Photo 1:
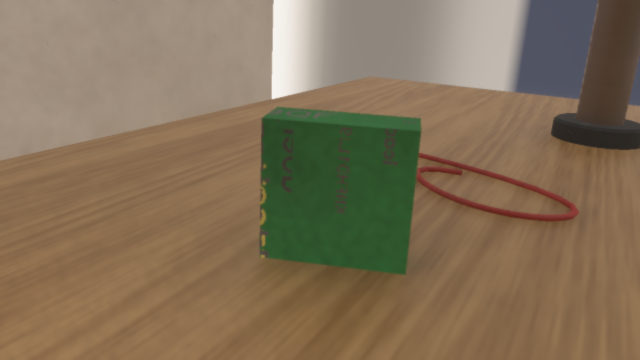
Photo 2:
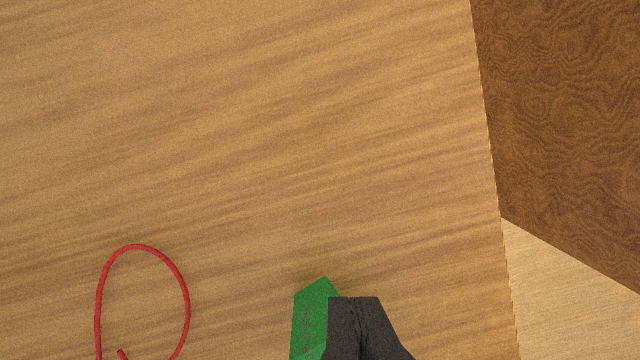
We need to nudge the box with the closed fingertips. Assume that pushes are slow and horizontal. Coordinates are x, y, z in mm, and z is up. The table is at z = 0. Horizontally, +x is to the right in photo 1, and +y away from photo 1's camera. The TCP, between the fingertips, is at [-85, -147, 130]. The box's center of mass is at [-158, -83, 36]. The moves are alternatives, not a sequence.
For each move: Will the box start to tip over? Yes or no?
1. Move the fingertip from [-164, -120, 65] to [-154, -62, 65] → Yes
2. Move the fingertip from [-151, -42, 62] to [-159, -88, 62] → Yes
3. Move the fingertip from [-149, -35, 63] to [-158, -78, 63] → Yes
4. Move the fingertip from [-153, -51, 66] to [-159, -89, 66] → Yes
